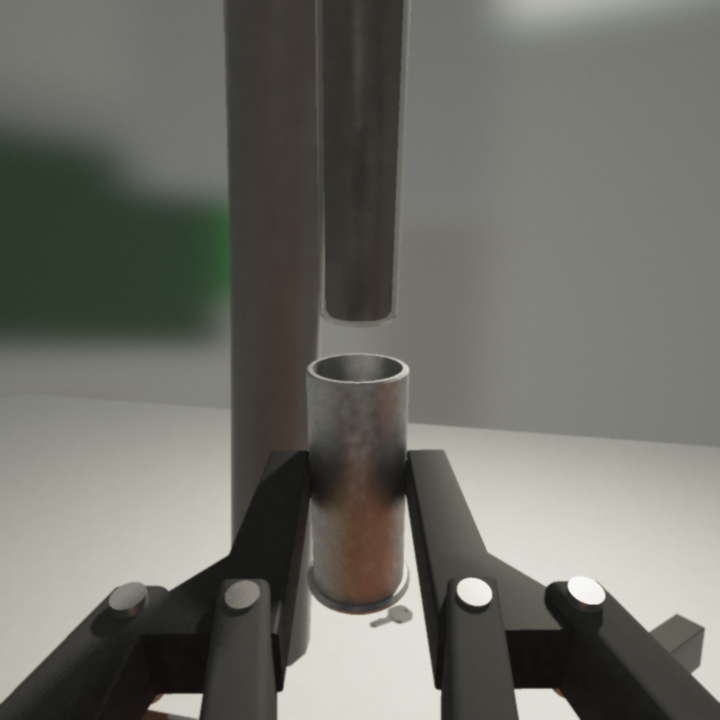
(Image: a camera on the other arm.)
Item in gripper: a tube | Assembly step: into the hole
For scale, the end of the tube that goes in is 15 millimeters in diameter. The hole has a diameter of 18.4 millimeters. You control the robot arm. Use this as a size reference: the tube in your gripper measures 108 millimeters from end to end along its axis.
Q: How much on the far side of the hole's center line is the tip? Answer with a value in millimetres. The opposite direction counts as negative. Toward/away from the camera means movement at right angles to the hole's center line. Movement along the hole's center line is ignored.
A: -1.7

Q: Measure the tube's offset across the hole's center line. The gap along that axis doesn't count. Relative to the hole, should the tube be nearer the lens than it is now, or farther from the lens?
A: Farther

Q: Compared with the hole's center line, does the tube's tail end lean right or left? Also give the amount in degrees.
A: 1.1° right

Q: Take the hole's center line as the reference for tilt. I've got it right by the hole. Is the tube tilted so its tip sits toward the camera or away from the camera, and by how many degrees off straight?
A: Tip away from the camera, 3.6°

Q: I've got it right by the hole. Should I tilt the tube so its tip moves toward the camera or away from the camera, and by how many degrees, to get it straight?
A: Tip toward the camera, 3.6°

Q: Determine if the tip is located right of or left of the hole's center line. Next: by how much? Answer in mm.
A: 0.2 mm right
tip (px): (358, 317)
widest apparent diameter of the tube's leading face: 69 px
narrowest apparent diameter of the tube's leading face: 18 px
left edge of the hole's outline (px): (312, 367)
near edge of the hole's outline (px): (357, 381)
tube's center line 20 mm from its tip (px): (359, 209)
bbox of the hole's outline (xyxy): [312, 354, 403, 381]
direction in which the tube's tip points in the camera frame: [-0.02, 0.94, 0.35]
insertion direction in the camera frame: [0.00, 0.96, 0.29]
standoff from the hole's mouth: 10.5 mm
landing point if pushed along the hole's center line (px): (358, 369)
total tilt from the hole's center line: 3.7°
